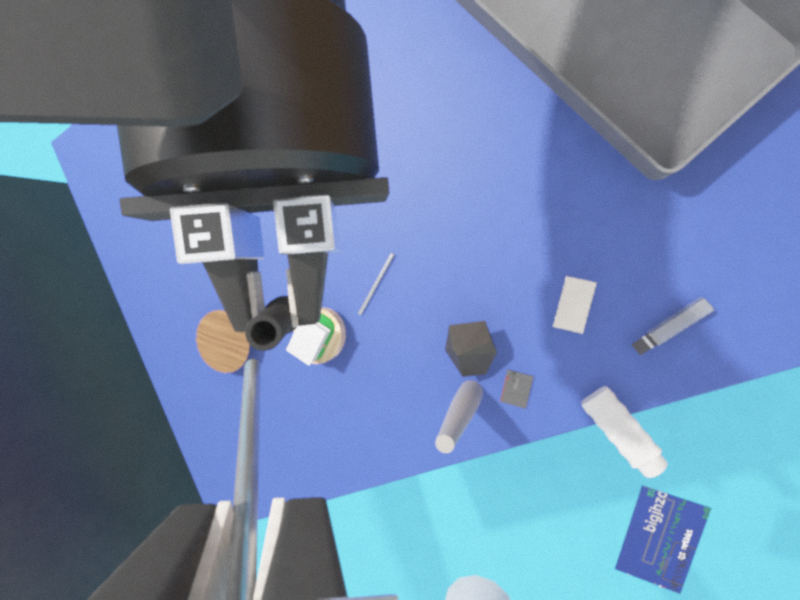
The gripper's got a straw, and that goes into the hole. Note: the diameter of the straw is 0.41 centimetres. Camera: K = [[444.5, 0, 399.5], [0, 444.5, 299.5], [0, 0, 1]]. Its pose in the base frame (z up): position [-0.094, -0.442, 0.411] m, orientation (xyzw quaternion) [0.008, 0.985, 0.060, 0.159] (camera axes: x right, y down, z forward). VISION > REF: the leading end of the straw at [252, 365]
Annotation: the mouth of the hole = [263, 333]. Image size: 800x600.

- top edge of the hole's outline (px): [263, 320]
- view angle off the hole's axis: 16 degrees
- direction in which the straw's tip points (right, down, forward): [-0.27, -0.37, 0.89]
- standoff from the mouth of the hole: 15.9 mm
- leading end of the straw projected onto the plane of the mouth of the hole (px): [265, 351]
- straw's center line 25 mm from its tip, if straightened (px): [225, 397]
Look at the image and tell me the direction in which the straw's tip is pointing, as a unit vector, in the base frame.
[0.54, -0.27, -0.80]
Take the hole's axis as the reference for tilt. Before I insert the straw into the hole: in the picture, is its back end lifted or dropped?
Dropped
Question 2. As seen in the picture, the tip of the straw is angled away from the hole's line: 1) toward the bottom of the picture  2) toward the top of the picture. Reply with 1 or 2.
2
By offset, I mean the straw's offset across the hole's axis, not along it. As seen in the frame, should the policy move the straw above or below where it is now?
Above
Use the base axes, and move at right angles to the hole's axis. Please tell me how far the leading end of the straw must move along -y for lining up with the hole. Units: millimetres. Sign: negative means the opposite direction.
5.8
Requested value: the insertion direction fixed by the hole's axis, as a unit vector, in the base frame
[0.40, -0.01, -0.92]
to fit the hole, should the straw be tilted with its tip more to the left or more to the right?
right
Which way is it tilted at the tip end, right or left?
left
